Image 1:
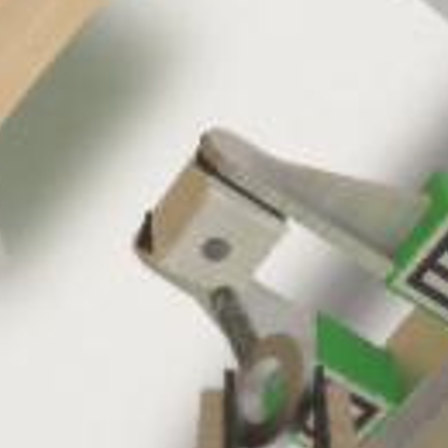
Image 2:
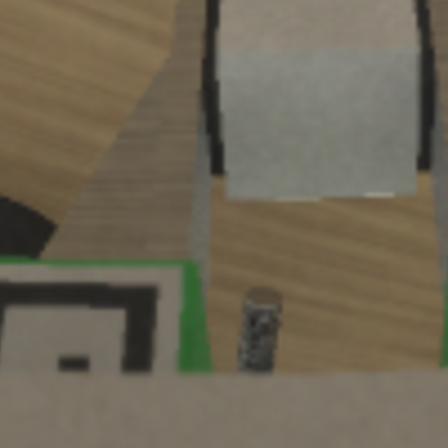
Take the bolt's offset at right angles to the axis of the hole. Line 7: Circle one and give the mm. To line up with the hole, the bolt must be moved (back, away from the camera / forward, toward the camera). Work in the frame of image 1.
Back, away from the camera, 8.3 mm

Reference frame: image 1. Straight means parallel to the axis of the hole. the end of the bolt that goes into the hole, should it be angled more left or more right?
right

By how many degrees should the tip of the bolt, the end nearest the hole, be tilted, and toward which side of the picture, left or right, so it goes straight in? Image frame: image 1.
12° to the right
